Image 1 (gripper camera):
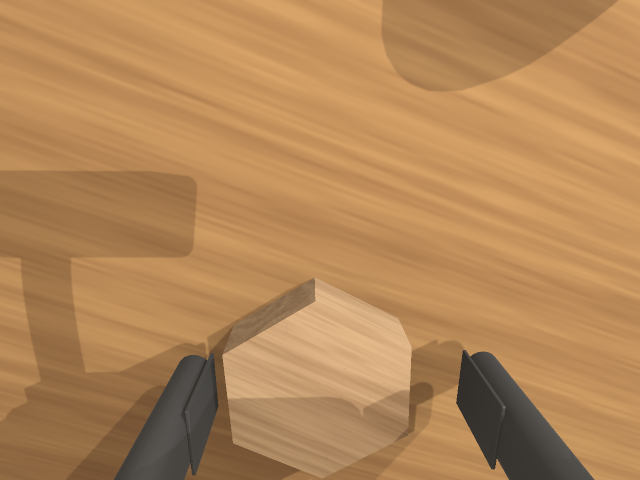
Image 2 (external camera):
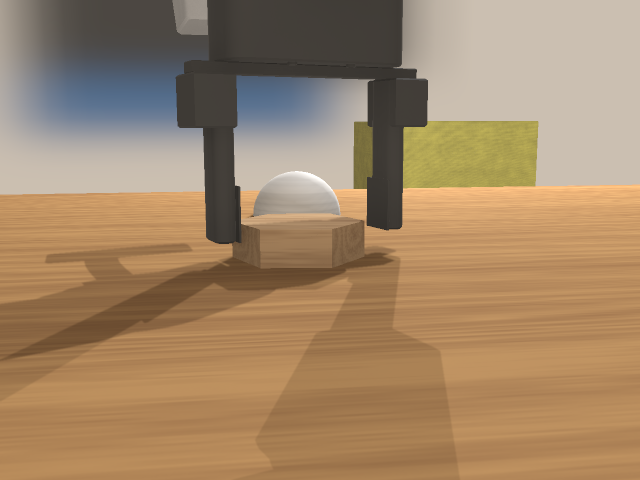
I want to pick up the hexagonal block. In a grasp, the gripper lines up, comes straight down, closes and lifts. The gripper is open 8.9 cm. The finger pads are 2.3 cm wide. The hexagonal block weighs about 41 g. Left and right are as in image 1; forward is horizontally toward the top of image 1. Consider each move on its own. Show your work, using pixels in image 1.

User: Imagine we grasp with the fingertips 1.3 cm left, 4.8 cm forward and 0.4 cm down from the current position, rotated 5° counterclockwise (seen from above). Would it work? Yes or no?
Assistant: Open fingertips: (172, 260) and (432, 239)
Their height above the table: 0.8 cm
Way in: clear.
Between the pads: nothing. They close 0.2 cm to the side of it.
Answer: No

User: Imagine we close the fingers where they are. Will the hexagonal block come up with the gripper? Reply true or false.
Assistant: Open fingertips: (216, 380) and (459, 376)
Their height above the table: 1.2 cm
Way in: clear.
The fingers overlap it by 0.8 cm from their tips.
Width at the pads: 6.3 cm
Once gripped, the pads press on it head-on.
Weight: about 41 g
Center of mass: (318, 378), 0.2 cm horizontally from the middle of where it's gripped
The pads can hold that.
Answer: true
